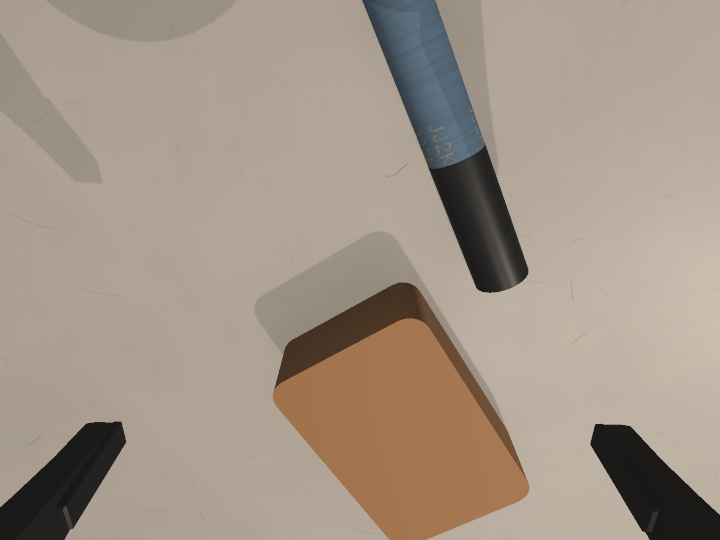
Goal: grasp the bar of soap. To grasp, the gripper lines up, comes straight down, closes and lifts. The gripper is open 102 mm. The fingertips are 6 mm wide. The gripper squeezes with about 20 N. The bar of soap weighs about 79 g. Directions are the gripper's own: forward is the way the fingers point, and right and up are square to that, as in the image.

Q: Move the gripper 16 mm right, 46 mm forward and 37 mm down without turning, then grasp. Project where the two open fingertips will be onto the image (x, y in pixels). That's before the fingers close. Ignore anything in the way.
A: (253, 423) and (556, 424)

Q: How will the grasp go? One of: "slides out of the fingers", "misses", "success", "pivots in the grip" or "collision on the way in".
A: success

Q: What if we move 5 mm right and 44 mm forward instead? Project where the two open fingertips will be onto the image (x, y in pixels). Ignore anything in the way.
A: (207, 328) and (544, 329)

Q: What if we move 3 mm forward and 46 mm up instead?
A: (85, 224) and (633, 227)

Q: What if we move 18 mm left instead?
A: (44, 431) and (511, 433)

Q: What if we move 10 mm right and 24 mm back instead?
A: (120, 527) and (706, 530)

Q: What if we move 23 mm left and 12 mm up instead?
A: (5, 383) and (495, 385)
